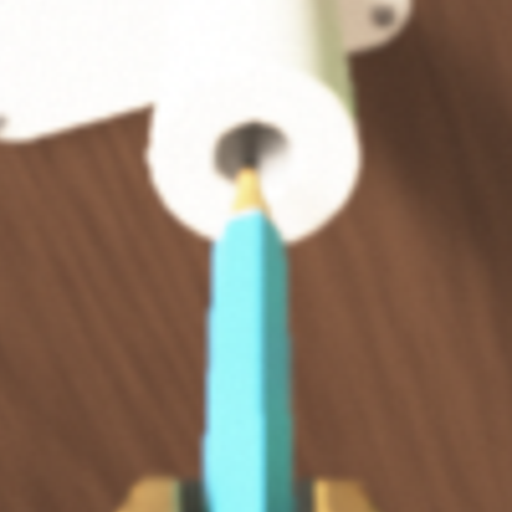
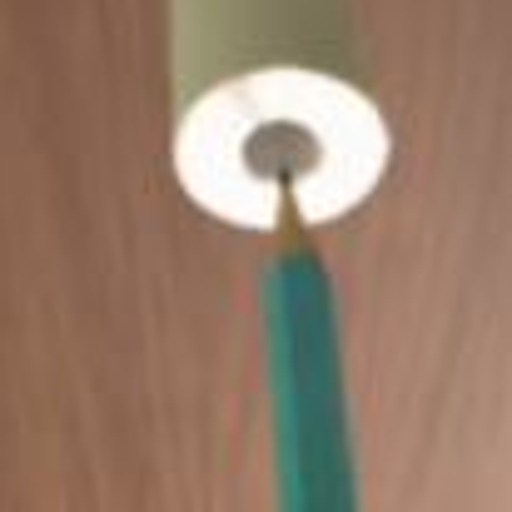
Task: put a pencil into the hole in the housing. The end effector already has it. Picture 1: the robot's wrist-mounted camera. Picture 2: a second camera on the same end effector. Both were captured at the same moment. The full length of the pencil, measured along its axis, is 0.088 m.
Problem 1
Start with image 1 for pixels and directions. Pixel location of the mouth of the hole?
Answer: (255, 159)
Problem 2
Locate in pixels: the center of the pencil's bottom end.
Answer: (250, 161)
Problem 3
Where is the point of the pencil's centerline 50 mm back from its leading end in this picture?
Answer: (249, 433)
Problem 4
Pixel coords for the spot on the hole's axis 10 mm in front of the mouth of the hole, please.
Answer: (255, 201)
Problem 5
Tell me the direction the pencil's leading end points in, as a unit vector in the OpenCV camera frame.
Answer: [0.00, -0.70, 0.71]
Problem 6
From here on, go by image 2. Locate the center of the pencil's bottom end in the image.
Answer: (283, 168)
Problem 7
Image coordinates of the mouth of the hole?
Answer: (280, 152)
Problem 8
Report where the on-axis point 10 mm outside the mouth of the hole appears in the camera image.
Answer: (286, 210)
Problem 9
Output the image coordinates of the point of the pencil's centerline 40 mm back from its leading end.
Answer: (311, 441)
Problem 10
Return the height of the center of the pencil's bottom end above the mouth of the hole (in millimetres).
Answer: 1.7 mm
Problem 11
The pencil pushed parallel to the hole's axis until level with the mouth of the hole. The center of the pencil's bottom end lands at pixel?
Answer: (282, 158)
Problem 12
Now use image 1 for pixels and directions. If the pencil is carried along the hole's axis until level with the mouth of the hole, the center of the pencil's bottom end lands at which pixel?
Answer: (250, 154)
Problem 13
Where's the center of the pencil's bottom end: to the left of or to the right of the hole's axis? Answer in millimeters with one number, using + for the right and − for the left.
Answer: -0.5
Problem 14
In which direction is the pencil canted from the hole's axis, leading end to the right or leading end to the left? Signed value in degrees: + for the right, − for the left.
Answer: 0
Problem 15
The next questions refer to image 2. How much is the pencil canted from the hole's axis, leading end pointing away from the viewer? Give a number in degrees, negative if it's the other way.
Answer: 0
